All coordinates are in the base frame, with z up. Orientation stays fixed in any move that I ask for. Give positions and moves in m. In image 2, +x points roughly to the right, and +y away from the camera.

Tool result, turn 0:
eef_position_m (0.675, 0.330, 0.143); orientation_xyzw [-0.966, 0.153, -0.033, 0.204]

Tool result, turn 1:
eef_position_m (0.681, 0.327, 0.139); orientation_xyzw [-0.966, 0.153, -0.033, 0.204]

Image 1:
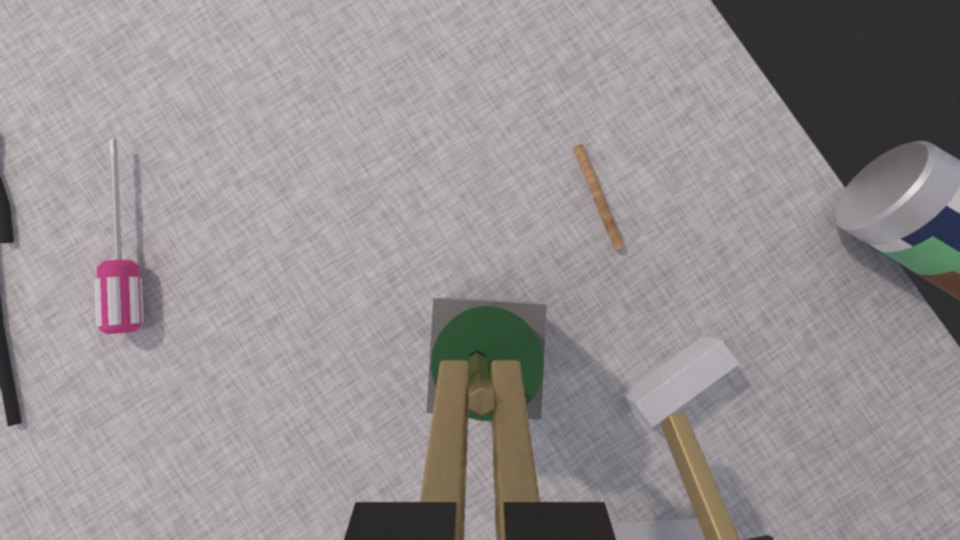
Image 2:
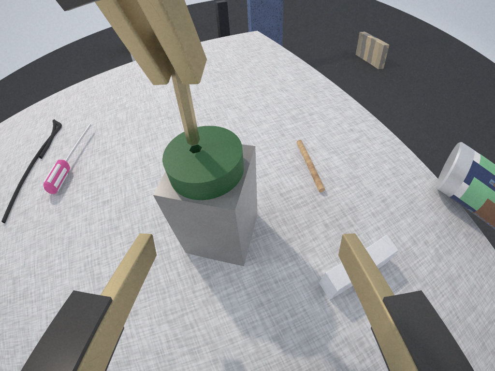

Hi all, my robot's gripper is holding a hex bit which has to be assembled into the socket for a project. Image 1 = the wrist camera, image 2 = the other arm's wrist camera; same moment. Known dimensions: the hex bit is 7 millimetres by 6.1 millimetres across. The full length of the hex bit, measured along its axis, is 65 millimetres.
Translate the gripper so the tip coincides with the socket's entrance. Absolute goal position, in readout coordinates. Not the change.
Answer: (0.681, 0.327, 0.134)

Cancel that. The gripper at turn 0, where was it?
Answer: (0.675, 0.330, 0.143)

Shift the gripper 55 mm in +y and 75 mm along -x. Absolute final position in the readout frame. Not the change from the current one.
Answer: (0.606, 0.382, 0.139)

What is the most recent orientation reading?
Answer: [-0.966, 0.153, -0.033, 0.204]
